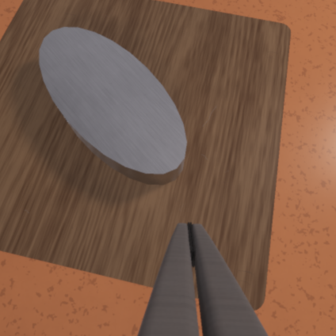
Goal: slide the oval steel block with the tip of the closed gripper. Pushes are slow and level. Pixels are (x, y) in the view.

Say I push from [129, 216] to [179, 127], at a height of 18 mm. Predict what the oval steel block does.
It slides, and turns counterclockwise by about 25° (seen from above).
